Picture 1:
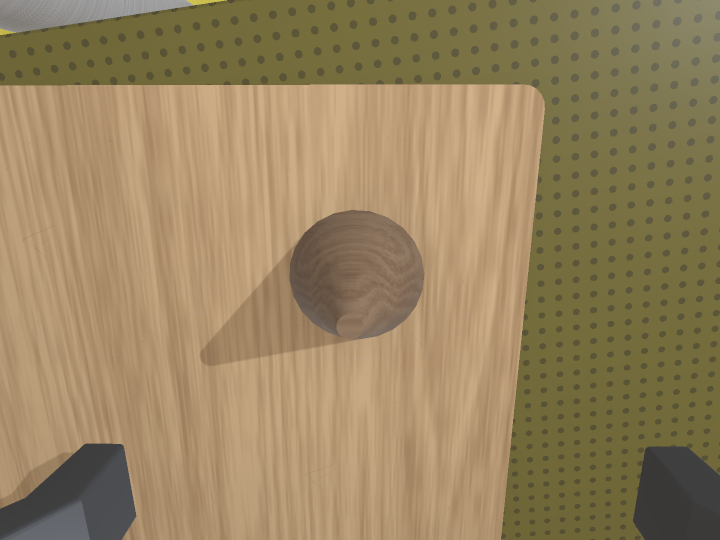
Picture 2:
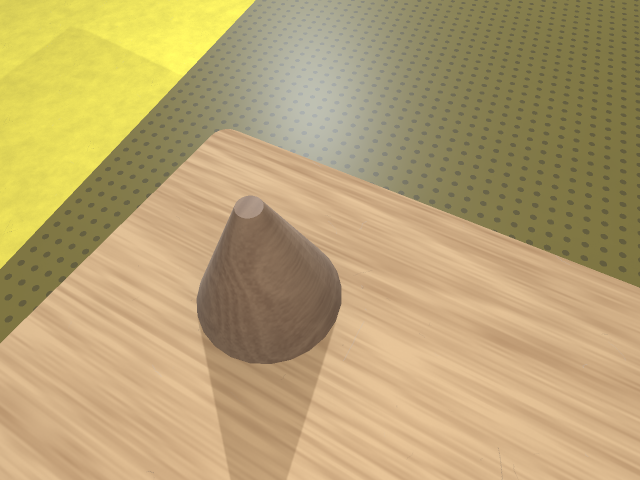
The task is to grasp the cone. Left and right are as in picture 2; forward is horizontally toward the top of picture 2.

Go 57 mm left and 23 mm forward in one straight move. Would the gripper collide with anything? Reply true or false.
false
